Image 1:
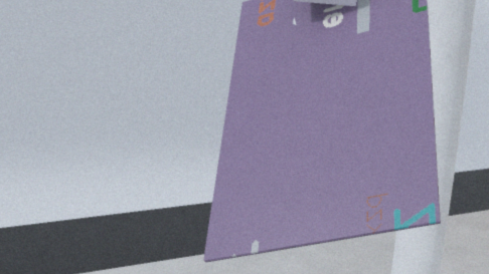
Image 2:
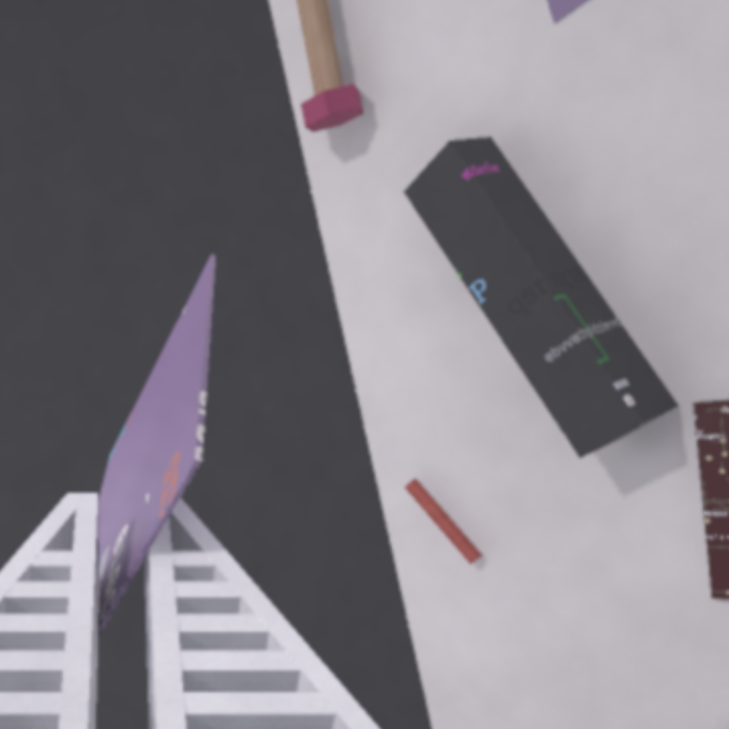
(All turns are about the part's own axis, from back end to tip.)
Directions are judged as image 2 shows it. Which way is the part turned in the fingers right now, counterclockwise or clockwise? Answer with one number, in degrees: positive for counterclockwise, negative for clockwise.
-24
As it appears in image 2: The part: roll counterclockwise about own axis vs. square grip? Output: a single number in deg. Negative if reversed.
-24
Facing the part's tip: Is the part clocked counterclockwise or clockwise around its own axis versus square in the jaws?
counterclockwise
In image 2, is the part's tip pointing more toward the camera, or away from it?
away
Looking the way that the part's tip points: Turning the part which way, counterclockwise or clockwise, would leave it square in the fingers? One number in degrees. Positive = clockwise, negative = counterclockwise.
-24
